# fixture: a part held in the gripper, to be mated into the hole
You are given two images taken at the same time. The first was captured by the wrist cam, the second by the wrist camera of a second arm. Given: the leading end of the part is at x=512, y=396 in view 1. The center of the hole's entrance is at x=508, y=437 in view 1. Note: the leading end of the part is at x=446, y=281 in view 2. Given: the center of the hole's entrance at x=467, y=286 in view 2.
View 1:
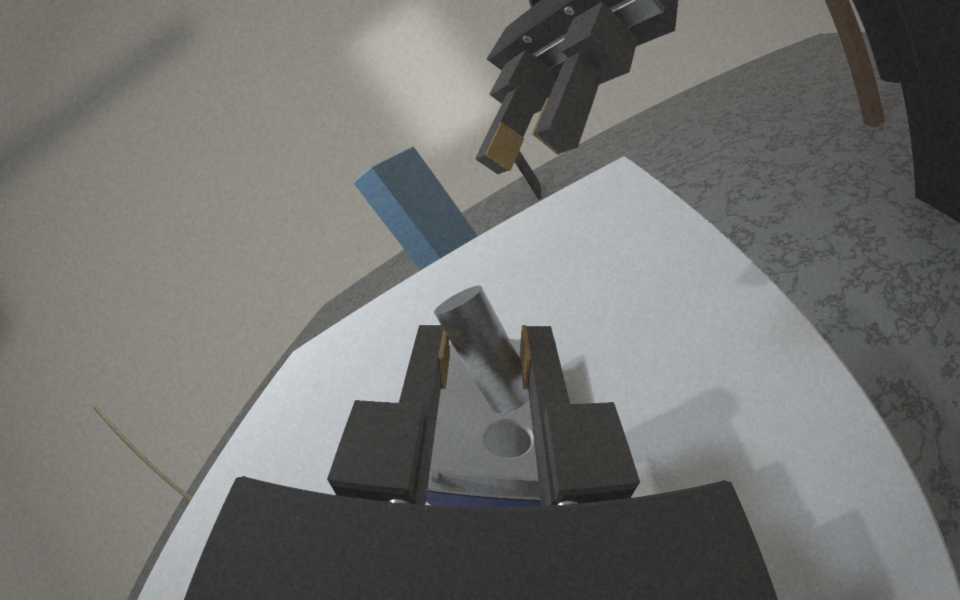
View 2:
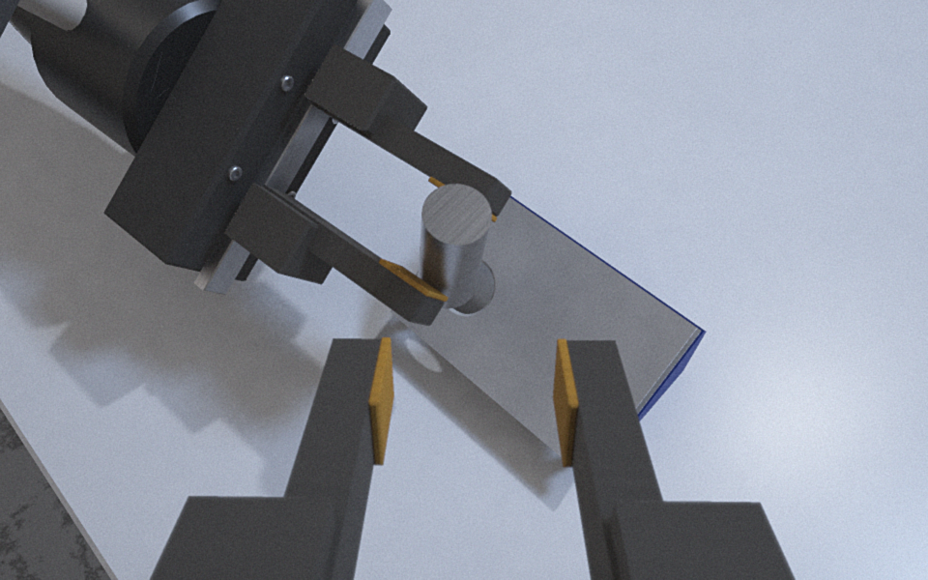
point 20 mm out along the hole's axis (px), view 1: x=512, y=407
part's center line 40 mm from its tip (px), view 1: x=465, y=313
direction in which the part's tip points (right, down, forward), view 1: [0.46, 0.85, 0.25]
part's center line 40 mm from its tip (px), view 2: x=455, y=224
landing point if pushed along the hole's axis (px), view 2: x=472, y=289
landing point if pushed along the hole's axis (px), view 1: x=507, y=433
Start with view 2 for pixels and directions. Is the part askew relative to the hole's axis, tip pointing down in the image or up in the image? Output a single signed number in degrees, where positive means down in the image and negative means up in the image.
24.6
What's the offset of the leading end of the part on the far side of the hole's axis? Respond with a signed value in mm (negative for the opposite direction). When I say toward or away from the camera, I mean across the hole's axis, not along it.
-2.6
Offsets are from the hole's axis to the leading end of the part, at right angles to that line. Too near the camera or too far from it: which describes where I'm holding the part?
Too near the camera.
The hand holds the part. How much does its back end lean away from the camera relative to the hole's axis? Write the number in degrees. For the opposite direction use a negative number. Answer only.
-21.5
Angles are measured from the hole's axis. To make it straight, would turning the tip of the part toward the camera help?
Yes
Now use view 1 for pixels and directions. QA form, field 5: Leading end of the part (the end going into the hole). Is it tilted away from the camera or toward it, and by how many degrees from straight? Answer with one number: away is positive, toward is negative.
-8.9°
